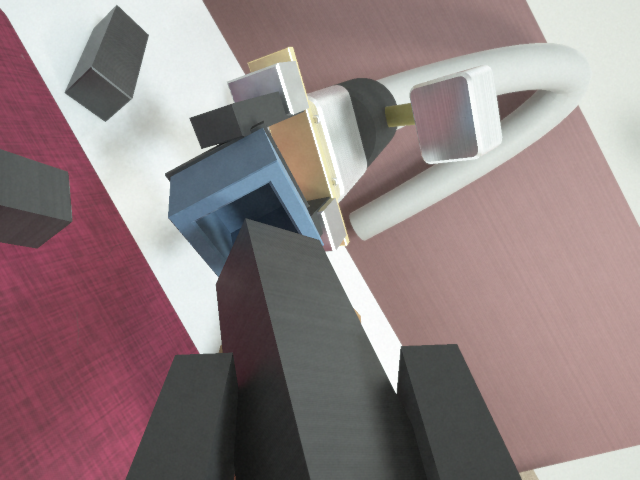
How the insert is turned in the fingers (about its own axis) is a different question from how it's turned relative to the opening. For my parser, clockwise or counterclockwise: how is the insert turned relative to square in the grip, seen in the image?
clockwise
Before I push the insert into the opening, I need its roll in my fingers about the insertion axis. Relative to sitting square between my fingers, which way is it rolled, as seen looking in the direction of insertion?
Clockwise
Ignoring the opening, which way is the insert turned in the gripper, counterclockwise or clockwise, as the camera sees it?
It's turned clockwise in the gripper.
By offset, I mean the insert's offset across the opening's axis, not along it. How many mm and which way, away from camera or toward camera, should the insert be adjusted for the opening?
1 mm toward the camera.
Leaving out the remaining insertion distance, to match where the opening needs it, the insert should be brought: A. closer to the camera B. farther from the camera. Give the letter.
A
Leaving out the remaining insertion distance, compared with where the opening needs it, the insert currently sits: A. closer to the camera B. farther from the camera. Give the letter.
B
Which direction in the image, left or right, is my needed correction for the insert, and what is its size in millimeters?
Left, 3 mm
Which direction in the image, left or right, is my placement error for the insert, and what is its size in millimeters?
Right, 3 mm
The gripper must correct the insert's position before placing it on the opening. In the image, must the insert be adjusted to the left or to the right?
To the left
